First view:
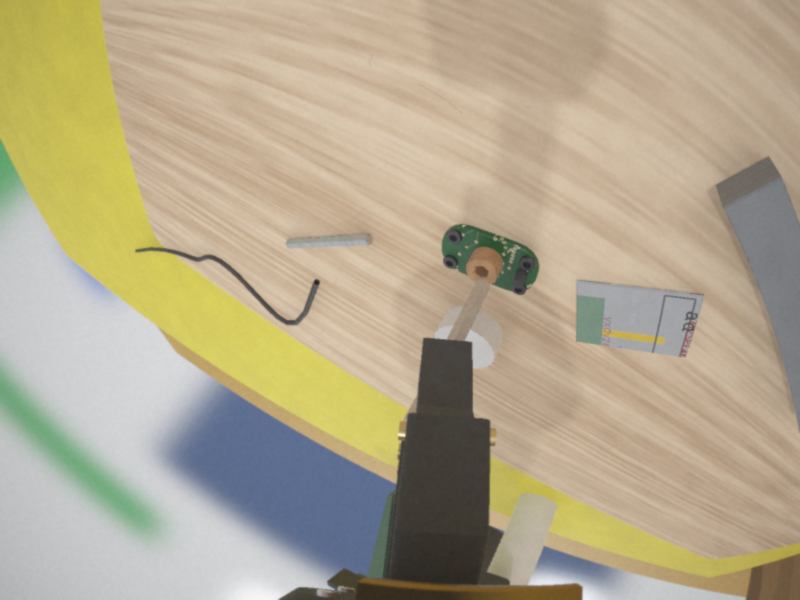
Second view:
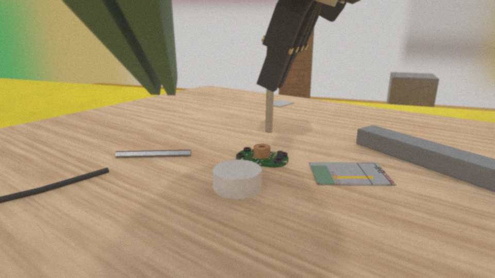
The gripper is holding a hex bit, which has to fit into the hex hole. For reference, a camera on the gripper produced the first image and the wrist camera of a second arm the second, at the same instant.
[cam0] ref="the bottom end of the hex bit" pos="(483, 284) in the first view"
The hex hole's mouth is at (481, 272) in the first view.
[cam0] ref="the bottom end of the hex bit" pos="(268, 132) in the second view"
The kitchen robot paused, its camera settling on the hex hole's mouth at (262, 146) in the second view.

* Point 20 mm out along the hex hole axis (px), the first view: (463, 307)
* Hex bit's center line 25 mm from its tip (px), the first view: (459, 333)
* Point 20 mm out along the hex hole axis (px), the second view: (262, 122)
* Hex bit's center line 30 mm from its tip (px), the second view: (269, 94)
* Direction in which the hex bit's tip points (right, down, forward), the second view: [-0.01, 0.95, 0.32]
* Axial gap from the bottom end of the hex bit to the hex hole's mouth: 10.6 mm
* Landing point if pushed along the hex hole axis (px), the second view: (268, 144)
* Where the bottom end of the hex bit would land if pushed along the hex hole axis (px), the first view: (492, 266)

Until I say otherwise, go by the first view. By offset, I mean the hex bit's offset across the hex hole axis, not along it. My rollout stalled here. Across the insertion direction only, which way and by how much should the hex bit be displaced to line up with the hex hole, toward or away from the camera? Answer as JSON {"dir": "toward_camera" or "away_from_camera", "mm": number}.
{"dir": "away_from_camera", "mm": 5.9}

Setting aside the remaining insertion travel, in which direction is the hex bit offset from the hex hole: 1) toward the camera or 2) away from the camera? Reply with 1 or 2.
1

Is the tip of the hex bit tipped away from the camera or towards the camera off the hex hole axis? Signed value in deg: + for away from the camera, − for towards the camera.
0

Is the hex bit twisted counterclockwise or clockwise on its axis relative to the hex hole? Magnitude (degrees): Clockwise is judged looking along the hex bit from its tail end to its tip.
0 degrees
